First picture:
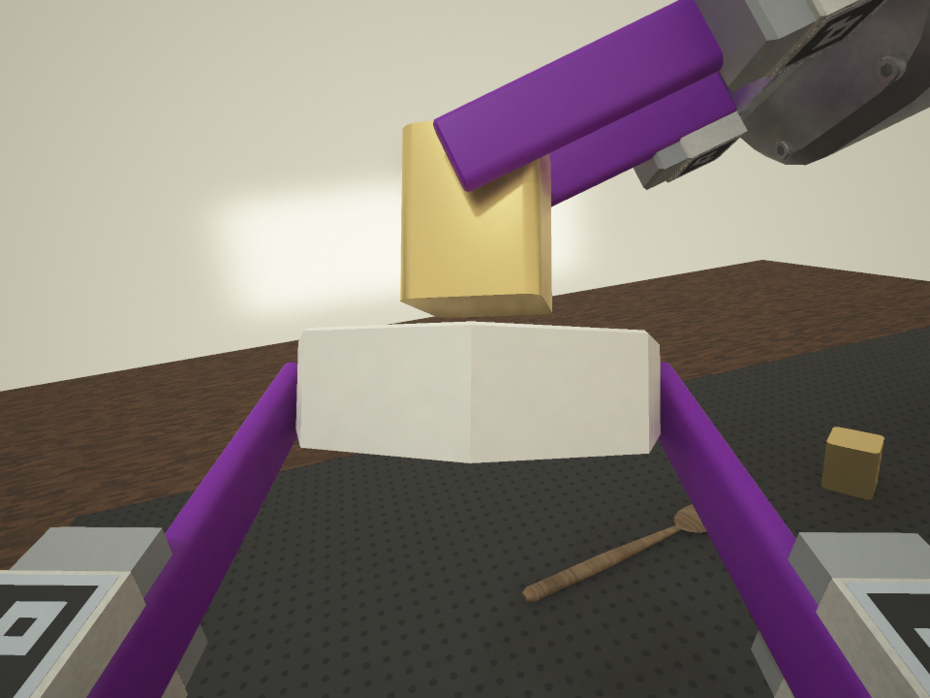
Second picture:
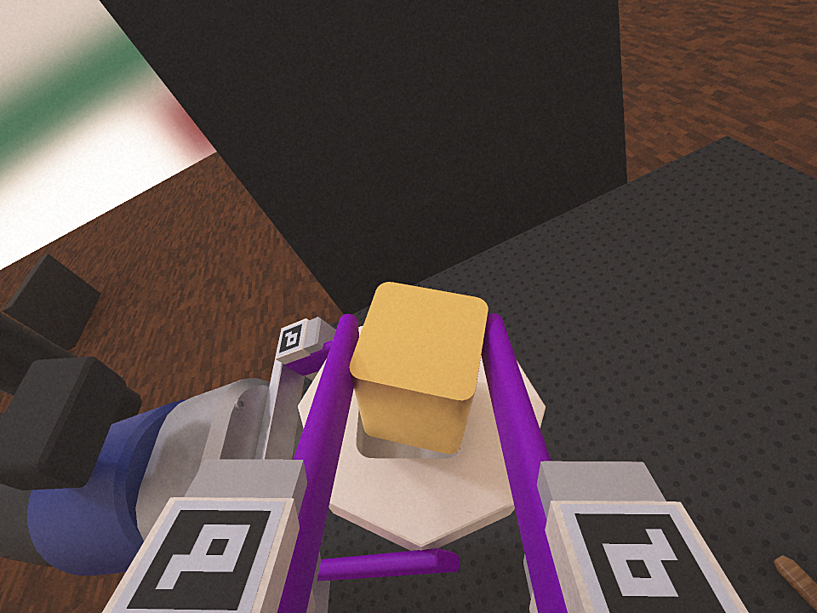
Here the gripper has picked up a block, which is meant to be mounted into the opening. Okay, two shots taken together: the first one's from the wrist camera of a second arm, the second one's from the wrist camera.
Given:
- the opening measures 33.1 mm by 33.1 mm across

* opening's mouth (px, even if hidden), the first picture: [478, 339]
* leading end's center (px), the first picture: [481, 307]
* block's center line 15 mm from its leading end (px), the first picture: [481, 242]
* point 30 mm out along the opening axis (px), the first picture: [480, 204]
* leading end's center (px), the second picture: [419, 399]
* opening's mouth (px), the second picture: [409, 407]
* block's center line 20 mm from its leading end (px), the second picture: [420, 368]
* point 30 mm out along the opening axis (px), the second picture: [406, 363]
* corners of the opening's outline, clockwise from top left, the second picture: [362, 362], [456, 362], [462, 458], [354, 458]
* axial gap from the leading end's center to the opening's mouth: 8 mm
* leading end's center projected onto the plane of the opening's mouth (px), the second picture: [419, 408]
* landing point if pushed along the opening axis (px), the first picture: [481, 340]
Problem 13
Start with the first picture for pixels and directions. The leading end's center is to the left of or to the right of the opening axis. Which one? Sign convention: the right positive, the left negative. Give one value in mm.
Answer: 1
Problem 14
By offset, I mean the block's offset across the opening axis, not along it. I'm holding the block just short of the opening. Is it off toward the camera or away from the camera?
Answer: It's off away from the camera.
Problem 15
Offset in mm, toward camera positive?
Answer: -4 mm
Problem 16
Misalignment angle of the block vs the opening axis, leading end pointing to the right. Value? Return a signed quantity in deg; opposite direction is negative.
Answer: 0
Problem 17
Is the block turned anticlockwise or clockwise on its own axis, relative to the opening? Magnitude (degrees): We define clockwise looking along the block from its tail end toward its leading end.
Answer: 13 degrees clockwise
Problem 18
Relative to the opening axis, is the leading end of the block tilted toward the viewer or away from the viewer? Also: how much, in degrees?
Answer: 1 degree toward
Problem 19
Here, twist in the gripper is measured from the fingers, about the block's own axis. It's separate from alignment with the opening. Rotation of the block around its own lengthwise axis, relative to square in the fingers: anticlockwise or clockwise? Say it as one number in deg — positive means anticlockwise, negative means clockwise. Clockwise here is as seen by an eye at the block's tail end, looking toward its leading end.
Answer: -13
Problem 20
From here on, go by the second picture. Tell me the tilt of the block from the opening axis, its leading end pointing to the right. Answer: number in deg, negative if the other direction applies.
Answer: -1
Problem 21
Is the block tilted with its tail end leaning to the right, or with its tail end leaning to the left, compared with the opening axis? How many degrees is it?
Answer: 1 degree right
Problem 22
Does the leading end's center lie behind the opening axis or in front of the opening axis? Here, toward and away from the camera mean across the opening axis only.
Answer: in front
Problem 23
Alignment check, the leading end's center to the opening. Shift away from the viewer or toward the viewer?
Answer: away
